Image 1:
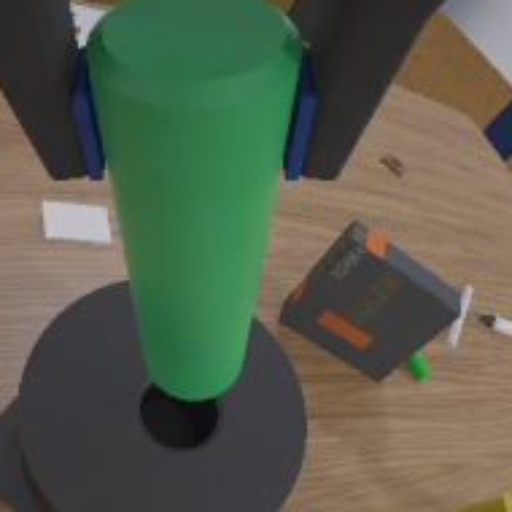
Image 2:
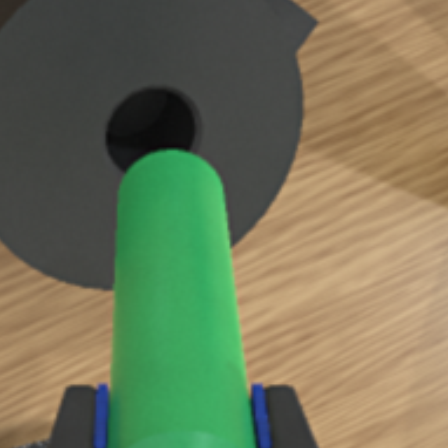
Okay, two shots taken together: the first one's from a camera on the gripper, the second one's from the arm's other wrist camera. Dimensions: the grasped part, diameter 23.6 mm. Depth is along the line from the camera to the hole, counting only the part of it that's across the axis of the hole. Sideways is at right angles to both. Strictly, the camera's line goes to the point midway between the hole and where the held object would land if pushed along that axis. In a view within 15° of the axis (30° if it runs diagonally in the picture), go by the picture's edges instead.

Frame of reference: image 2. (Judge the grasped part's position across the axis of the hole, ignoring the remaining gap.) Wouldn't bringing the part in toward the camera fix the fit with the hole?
No

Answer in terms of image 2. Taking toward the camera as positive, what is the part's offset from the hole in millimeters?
4.2 mm

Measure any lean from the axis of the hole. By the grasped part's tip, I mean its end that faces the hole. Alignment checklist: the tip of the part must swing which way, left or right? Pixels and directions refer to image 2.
left

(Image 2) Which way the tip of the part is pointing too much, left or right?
It points too much to the right.

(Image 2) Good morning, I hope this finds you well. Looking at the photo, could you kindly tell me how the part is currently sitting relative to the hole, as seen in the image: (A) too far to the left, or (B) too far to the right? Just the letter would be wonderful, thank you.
A

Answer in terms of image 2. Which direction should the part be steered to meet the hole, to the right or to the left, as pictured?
It should be steered to the right.
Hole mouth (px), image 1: (180, 408)
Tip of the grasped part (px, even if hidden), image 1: (194, 357)
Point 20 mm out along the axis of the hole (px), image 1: (198, 386)
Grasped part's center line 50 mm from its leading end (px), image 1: (194, 244)
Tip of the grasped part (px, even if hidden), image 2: (170, 195)
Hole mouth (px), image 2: (152, 137)
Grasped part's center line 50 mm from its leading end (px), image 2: (175, 324)
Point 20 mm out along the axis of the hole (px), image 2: (174, 172)
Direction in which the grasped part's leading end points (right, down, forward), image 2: [0.00, -0.65, 0.76]
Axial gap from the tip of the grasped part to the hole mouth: 3.46 cm
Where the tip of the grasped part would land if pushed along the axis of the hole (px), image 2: (132, 132)
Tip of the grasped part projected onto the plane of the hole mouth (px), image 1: (164, 401)

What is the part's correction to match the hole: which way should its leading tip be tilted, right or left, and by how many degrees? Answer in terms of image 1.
Left, 15 degrees

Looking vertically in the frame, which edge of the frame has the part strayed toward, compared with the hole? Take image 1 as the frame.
The top edge

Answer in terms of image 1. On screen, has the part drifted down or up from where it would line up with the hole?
Up
